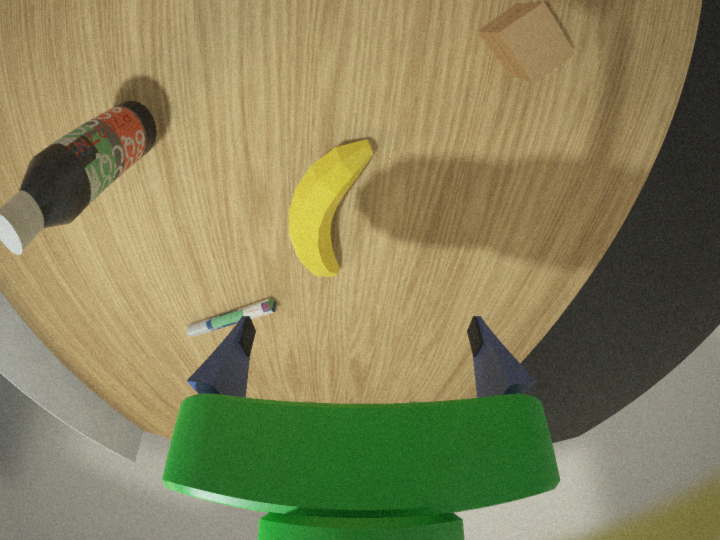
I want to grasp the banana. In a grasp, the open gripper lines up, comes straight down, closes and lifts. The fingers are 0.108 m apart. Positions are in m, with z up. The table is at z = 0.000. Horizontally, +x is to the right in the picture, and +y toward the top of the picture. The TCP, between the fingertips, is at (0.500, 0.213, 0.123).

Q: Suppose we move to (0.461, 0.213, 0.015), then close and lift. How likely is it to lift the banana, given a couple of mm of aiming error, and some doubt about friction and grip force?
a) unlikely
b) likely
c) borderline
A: c
